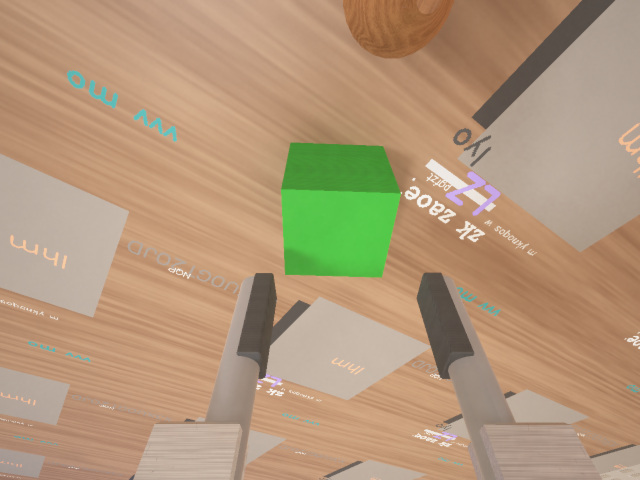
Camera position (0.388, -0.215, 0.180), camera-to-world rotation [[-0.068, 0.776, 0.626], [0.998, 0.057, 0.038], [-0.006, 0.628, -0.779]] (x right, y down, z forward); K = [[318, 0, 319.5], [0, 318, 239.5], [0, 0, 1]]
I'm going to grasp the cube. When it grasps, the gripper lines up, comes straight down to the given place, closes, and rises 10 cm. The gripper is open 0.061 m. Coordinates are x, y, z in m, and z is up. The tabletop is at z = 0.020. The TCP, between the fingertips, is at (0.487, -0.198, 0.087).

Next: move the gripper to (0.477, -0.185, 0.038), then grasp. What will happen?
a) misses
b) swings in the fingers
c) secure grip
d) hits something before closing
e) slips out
d

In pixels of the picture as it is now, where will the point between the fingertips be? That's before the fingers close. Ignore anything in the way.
(367, 205)

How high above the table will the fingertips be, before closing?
0.018 m

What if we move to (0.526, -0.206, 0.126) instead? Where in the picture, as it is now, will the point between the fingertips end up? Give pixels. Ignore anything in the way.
(319, 421)

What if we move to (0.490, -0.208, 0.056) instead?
(322, 243)

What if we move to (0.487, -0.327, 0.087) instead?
(32, 269)

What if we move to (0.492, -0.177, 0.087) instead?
(392, 297)

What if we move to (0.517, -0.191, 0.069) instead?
(349, 300)

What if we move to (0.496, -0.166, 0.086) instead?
(415, 301)

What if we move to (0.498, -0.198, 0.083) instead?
(343, 296)
